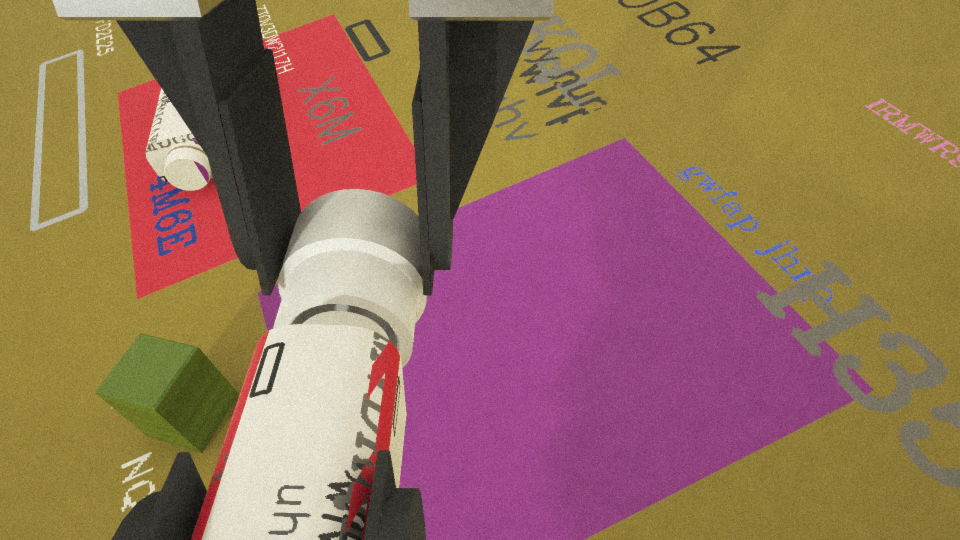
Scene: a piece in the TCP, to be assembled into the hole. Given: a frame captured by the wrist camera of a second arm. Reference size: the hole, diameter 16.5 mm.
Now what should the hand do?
It's lined up and straight, so slide it straight in.
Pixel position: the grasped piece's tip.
(344, 341)
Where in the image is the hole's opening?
(343, 342)
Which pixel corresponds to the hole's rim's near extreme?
(350, 306)
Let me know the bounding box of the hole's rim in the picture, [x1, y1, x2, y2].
[288, 305, 397, 376]
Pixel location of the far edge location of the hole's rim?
(337, 375)
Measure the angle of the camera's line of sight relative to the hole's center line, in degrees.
50
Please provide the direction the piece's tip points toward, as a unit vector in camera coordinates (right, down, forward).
[0.01, -0.69, 0.73]
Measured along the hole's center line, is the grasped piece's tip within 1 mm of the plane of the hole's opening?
Yes
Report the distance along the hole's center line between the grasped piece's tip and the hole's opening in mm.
0.2 mm
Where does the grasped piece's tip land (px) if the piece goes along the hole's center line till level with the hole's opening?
(344, 340)
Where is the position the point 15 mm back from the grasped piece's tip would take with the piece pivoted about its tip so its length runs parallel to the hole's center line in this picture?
(327, 426)
